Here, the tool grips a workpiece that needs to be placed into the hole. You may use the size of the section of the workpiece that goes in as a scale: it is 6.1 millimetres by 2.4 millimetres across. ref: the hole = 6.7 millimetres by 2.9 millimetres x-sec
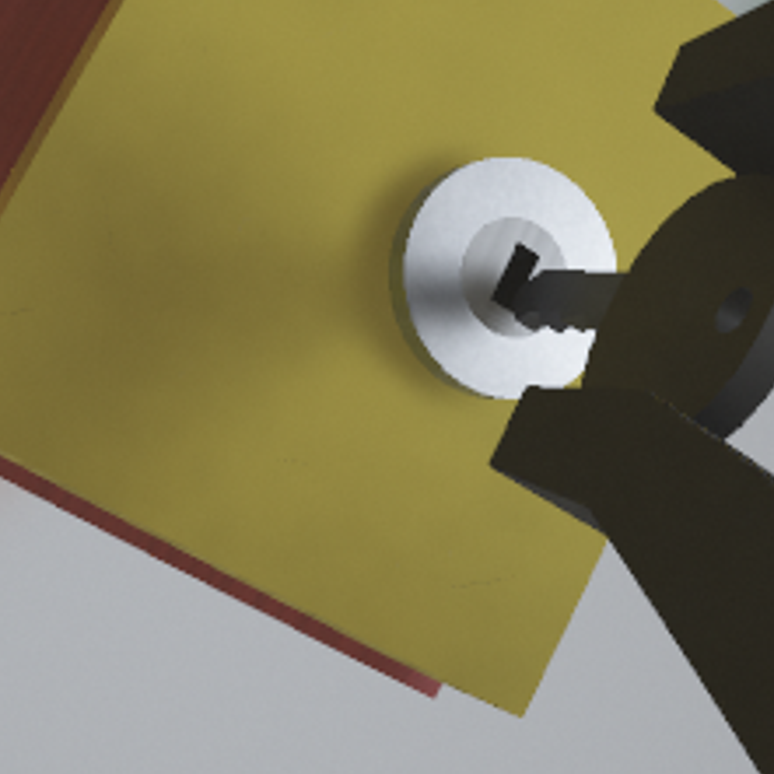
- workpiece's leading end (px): (525, 301)
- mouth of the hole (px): (515, 277)
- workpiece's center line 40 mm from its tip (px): (745, 320)
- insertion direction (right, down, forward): [-0.28, -0.04, 0.96]
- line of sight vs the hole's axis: 28 deg
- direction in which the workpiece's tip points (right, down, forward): [-0.22, -0.12, 0.97]
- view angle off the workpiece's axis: 25 deg
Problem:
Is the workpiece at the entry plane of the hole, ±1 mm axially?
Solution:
yes
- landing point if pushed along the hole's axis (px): (524, 301)
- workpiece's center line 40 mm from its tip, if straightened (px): (772, 275)
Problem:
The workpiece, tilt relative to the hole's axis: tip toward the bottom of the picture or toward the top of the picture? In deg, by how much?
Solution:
up, 4 deg
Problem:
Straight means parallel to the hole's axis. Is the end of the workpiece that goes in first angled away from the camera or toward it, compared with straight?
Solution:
away
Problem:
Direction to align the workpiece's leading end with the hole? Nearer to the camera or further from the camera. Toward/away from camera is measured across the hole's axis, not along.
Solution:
nearer
